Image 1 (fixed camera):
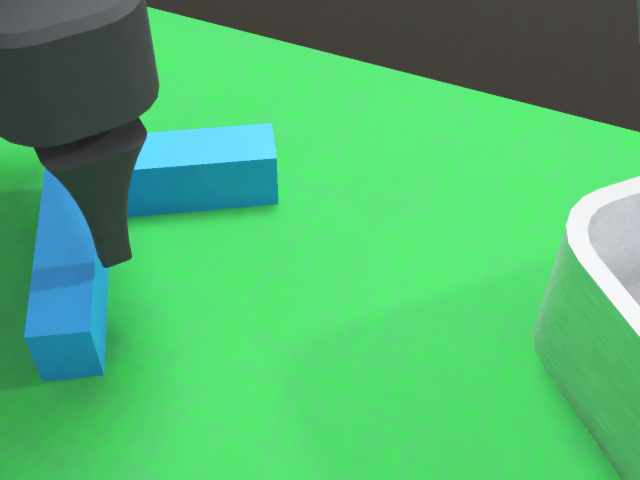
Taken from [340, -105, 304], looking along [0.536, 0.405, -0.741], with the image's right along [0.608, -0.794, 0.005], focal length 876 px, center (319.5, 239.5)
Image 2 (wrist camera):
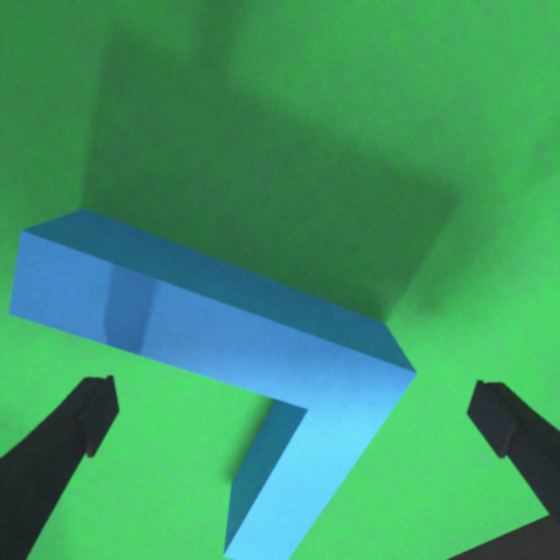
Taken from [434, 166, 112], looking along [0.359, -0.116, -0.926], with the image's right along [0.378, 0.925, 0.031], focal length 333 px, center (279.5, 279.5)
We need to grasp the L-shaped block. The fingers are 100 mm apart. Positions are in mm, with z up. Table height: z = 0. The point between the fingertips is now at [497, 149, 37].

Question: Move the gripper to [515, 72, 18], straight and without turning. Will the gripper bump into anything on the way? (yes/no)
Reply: yes

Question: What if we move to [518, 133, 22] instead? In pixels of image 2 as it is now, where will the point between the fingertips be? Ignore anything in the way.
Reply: [274, 421]

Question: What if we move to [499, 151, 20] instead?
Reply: [302, 359]

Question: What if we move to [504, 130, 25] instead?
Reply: [250, 400]

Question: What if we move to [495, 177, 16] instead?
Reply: [370, 317]
